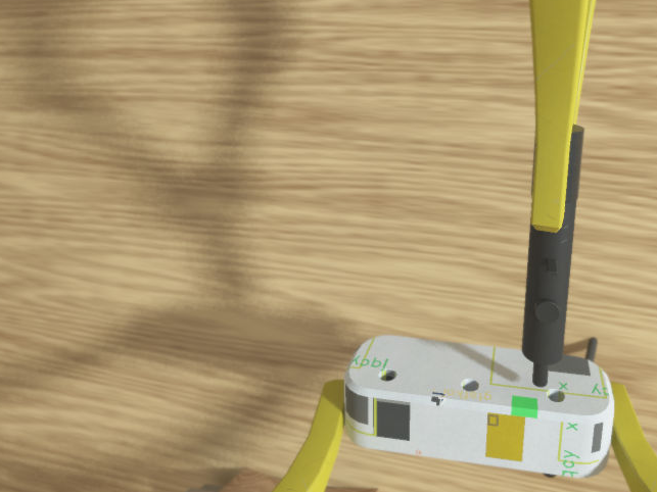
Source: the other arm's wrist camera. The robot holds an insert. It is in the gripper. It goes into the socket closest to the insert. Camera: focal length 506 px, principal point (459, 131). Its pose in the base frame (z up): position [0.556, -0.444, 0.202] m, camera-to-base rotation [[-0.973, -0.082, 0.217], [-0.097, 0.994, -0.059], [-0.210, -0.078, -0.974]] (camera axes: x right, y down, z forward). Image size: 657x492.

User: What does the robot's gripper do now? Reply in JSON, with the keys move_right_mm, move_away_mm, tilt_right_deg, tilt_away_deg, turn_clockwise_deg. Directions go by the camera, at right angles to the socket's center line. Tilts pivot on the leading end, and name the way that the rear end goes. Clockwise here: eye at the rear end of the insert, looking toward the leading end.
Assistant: {"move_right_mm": 4.0, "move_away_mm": -0.3, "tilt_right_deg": 0, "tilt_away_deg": 0, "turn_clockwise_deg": 0}

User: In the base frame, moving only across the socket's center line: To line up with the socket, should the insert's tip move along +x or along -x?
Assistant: -x

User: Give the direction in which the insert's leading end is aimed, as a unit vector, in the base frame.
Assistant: [0.00, 0.96, -0.29]

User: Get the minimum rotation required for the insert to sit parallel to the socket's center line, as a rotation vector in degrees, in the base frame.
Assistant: [0, 0, 0]

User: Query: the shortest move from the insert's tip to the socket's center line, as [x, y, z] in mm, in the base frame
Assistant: [-4.0, 0.1, 0.2]
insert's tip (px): (539, 382)
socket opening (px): (555, 395)
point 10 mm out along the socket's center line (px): (559, 359)
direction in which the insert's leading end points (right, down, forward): [-0.03, 0.97, 0.22]
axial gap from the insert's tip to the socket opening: 2.6 mm
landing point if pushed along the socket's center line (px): (538, 391)
